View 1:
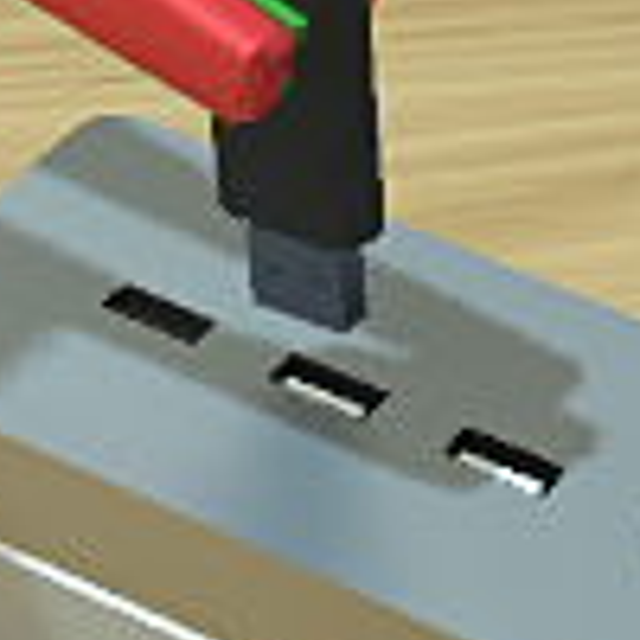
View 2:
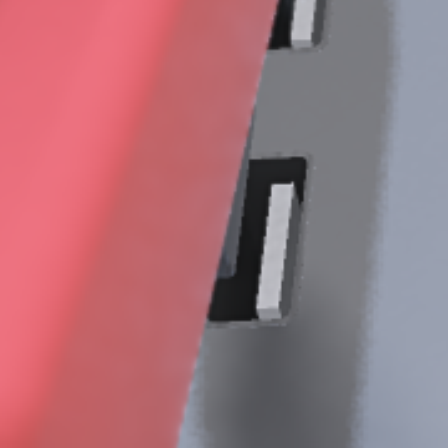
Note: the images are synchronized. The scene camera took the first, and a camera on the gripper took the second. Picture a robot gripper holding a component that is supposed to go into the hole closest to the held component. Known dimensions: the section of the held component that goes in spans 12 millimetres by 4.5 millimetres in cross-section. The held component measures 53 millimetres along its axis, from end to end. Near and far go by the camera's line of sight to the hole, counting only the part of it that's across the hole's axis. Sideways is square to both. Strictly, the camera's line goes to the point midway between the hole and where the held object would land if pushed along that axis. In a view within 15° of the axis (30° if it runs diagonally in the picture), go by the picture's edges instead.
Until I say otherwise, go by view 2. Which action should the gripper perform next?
Tilt the component's upper end 5° farther from the camera, pivoting on its bottom. Move the component 2.0 mm right and 2.6 mm farther from the camera. Then guide it straight in.
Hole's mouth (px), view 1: [328, 386]
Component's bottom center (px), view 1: [310, 309]
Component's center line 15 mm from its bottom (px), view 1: [300, 193]
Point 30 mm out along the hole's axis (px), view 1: [332, 163]
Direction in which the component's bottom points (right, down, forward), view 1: [0.04, 0.82, 0.56]
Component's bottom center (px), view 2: [208, 193]
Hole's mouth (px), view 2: [258, 237]
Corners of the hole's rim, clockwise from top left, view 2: [228, 161], [308, 156], [289, 318], [205, 323]
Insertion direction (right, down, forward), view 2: [0.04, 0.71, 0.70]
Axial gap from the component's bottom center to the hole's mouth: 8.5 mm
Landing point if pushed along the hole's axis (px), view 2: [235, 279]
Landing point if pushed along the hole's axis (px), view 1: [309, 370]
